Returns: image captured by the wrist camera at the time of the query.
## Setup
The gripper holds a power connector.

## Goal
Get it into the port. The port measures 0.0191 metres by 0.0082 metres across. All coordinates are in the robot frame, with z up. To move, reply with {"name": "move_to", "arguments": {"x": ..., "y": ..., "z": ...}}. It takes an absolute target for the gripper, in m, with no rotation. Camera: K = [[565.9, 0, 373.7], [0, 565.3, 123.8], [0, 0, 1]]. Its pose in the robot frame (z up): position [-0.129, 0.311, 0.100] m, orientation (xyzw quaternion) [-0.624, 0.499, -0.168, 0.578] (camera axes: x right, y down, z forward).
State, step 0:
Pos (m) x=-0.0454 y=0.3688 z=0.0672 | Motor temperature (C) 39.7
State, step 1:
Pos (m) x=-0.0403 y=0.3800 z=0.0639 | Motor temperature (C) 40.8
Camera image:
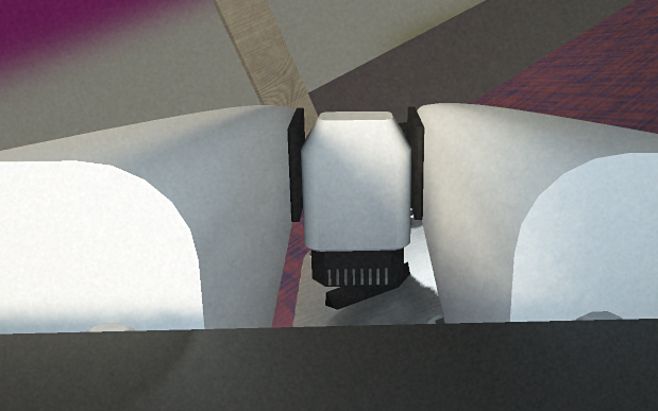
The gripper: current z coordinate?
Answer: 0.0639
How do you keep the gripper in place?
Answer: {"name": "move_to", "arguments": {"x": -0.0403, "y": 0.3800, "z": 0.0639}}
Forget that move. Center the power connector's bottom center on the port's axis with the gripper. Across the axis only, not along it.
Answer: {"name": "move_to", "arguments": {"x": -0.0392, "y": 0.3798, "z": 0.0639}}
